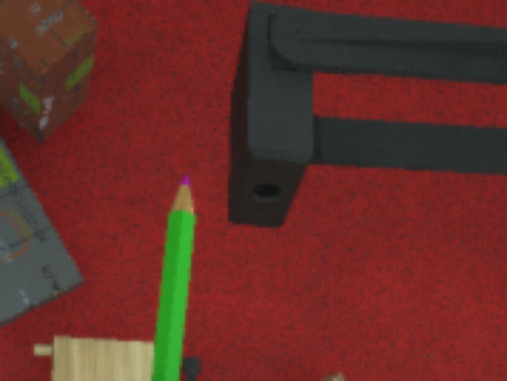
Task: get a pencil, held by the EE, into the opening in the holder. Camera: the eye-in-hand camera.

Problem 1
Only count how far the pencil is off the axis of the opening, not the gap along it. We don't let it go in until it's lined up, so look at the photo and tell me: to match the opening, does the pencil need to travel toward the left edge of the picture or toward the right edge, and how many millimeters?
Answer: Toward the right edge, 22.9 mm
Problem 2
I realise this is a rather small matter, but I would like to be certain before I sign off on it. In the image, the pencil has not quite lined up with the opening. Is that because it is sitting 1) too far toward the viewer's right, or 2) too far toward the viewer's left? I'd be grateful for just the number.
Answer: 2
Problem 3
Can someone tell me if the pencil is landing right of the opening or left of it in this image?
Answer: It's landing left of it.
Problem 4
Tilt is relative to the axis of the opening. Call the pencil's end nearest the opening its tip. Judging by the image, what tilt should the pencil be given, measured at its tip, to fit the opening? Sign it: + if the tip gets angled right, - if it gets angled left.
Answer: -4°
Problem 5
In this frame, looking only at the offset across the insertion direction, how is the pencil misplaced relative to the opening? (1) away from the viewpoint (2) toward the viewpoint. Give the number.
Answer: 2
